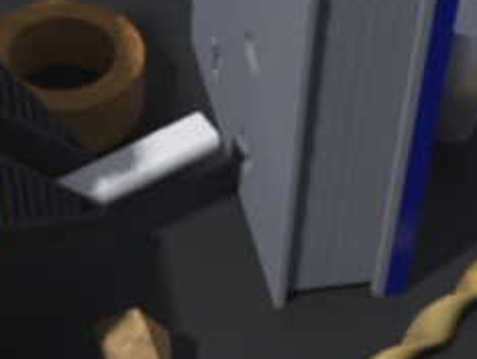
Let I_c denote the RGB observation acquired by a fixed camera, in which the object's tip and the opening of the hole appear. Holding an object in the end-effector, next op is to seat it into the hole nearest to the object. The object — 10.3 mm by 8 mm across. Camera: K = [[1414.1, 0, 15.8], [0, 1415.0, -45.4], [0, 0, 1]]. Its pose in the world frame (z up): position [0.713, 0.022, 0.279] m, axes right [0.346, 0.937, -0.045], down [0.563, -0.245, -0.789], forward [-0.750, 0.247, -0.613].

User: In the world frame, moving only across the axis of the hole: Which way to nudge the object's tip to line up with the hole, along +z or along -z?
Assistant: -z
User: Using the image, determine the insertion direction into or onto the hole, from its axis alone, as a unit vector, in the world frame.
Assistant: [0.24, 0.97, 0.00]
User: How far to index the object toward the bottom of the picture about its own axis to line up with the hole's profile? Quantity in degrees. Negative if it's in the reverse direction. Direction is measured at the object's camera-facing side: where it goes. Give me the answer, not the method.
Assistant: -3
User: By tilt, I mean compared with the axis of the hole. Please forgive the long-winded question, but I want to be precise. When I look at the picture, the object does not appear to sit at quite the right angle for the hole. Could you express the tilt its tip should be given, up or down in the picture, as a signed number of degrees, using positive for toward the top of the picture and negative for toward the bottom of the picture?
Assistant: -18°
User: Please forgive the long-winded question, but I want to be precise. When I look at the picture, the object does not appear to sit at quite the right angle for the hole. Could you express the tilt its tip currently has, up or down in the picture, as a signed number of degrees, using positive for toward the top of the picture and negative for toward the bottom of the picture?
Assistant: +18°
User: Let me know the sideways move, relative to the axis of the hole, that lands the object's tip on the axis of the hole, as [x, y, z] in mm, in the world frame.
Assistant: [0.8, -0.2, -7.0]
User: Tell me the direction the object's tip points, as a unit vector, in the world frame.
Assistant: [-0.13, 0.99, 0.07]
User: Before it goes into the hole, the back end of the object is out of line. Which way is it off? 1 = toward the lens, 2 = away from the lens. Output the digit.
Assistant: 1
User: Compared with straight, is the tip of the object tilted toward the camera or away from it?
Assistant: The tip is tilted 12° away from the camera.
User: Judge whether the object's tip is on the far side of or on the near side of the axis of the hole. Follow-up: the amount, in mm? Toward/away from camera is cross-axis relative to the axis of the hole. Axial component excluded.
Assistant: Unclear from this view: probably between 7.0 mm to the near side and 4.0 mm to the far side. I'd look again from closer, or from another side.
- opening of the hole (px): [244, 149]
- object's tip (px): [208, 131]
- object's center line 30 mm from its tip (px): [104, 181]
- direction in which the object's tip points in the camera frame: [0.88, -0.37, 0.29]
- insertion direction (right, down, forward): [0.99, -0.10, 0.06]
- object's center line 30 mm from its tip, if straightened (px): [89, 144]
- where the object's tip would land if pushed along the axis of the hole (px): [245, 127]
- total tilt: 22 degrees
